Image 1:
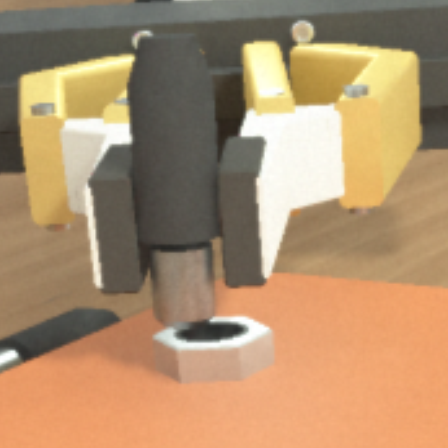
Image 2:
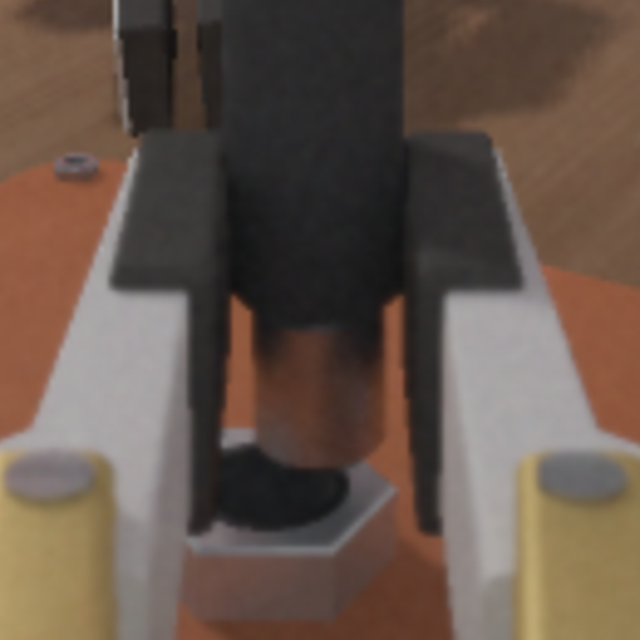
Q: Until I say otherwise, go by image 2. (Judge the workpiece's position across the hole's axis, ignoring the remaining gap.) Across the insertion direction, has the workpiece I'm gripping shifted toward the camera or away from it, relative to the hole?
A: It has shifted away from the camera.
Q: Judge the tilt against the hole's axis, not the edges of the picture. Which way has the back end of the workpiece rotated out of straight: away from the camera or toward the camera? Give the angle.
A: Toward the camera, 2°
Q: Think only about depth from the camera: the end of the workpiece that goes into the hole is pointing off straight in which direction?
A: Away from the camera
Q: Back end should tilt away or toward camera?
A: away
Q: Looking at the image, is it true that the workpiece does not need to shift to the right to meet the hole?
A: Yes
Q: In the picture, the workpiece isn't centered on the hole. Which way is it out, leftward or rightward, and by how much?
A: Rightward, 3.9 mm
